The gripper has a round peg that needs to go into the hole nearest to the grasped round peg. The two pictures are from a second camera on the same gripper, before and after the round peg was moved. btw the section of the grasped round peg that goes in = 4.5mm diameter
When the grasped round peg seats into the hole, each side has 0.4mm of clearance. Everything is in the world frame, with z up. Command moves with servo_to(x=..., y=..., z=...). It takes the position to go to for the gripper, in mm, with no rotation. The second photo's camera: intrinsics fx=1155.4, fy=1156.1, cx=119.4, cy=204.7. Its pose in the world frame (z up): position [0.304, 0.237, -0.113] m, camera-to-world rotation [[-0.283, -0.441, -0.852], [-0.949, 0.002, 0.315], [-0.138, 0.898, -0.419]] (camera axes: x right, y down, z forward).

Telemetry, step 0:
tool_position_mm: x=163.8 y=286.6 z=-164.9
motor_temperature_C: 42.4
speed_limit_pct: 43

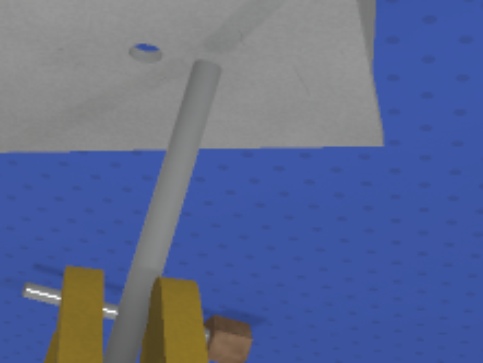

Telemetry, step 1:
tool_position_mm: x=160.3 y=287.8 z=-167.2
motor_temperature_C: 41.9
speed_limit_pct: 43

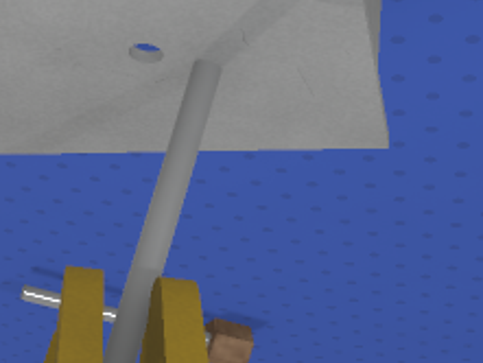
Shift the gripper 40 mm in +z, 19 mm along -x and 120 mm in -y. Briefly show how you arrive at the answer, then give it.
Now at x=160.3 y=287.8 z=-167.2
Move by x=-19.0 y=-120.0 z=40.0
x: 160.3 - 19.0 = 141.3
y: 287.8 - 120.0 = 167.8
z: -167.2 + 40.0 = -127.2
Final answer: servo_to(x=141.3, y=167.8, z=-127.2)

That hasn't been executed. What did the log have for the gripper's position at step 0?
x=163.8 y=286.6 z=-164.9
